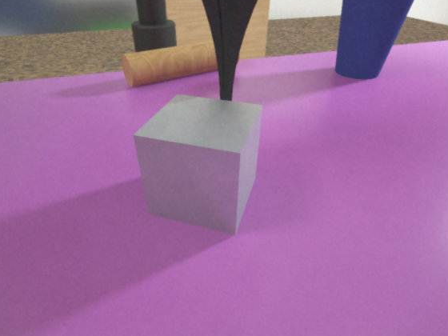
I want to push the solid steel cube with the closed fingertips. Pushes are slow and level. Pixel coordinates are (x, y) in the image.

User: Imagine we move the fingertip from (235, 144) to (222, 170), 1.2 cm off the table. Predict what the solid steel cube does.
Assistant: It slides, and turns clockwise by about 20° (seen from above).
